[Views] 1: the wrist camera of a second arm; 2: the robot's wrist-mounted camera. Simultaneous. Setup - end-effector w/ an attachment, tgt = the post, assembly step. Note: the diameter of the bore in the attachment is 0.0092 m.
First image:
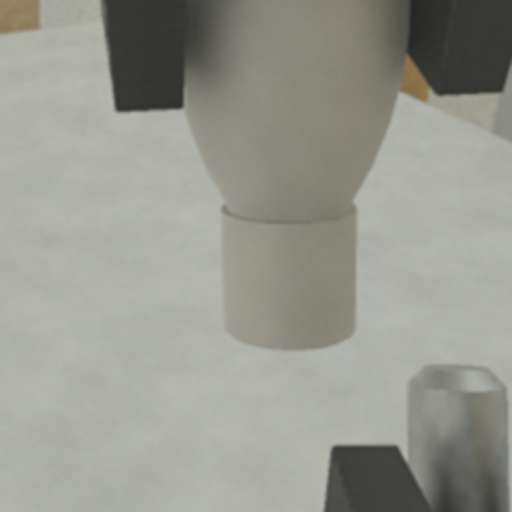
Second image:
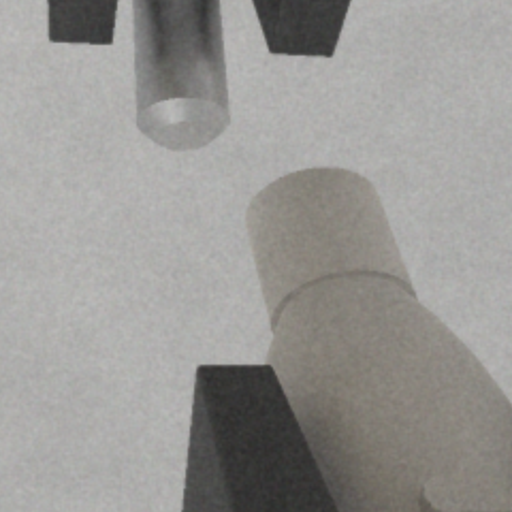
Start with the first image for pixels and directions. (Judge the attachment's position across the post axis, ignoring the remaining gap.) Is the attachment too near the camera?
No
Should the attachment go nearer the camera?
Yes
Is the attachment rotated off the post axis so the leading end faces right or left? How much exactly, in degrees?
left, 1°
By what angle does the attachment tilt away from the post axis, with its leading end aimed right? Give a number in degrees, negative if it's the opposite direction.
-1
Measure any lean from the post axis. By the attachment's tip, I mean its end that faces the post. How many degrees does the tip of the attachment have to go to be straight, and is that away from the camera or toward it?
16°, toward the camera
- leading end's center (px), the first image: [288, 327]
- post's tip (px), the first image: [455, 367]
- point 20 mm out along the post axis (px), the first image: [451, 155]
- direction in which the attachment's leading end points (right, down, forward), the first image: [0.05, 0.98, 0.21]
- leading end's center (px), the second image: [311, 210]
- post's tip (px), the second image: [184, 136]
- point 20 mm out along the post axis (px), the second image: [196, 340]
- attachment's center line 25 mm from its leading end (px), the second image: [382, 440]
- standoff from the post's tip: 3.1 mm
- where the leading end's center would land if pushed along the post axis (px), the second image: [307, 182]
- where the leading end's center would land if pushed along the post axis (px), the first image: [289, 358]
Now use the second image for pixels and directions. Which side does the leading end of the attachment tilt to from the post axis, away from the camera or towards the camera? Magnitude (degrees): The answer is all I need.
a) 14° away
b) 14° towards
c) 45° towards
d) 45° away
a
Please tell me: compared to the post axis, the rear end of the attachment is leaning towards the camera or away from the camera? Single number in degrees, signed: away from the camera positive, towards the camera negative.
-14
